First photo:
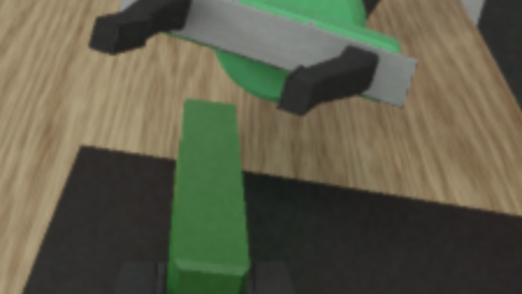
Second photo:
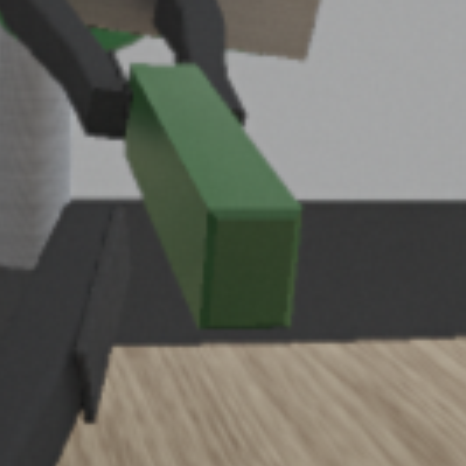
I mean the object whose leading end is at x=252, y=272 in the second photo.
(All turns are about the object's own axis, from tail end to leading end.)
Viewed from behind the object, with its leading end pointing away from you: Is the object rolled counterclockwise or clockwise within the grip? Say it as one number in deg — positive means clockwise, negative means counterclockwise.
+7
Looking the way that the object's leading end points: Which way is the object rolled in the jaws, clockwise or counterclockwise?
Clockwise
